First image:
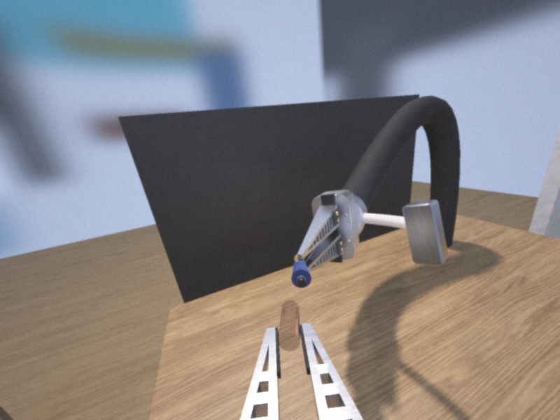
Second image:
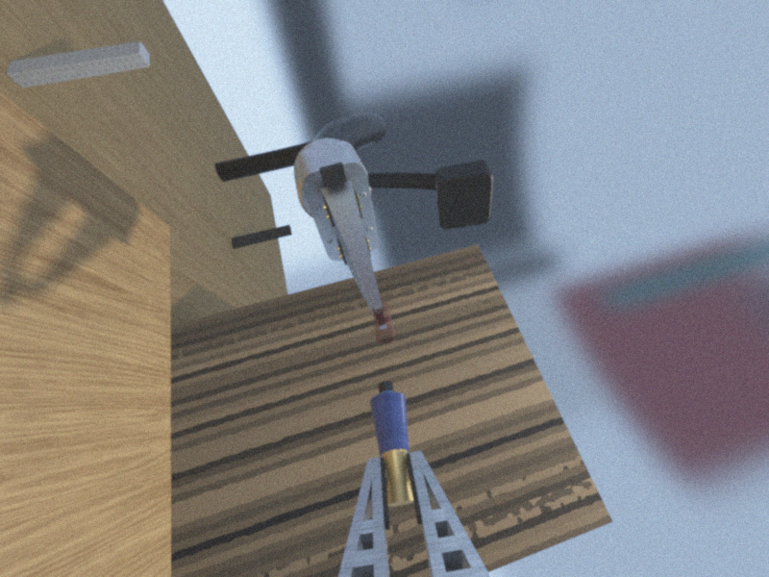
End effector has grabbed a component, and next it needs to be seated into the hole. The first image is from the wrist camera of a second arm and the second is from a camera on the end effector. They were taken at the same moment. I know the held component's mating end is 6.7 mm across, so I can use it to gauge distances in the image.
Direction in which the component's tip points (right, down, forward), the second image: [-0.12, -0.71, 0.70]
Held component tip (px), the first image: [301, 283]
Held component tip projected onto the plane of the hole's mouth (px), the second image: [378, 332]
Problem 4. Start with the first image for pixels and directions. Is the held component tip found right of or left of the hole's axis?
Right
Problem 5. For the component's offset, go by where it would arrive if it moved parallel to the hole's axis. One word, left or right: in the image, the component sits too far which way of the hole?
right
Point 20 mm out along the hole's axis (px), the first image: [291, 288]
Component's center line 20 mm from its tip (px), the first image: [300, 270]
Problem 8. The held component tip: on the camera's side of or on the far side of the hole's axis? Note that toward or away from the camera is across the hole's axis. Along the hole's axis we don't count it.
Far side
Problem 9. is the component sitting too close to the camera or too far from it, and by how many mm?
too far from the camera, 1.9 mm
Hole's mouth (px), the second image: [385, 339]
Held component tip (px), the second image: [385, 384]
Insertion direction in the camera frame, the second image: [-0.12, -0.68, 0.72]
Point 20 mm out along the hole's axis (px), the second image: [390, 372]
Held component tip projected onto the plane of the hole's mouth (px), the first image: [303, 311]
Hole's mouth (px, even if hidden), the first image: [290, 307]
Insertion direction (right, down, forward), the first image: [-0.08, 0.19, -0.98]
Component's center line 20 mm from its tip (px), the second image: [391, 431]
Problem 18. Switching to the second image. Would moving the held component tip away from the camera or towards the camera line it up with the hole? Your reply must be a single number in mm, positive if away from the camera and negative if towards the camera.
7.1
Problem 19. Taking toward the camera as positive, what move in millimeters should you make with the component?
-7.1 mm
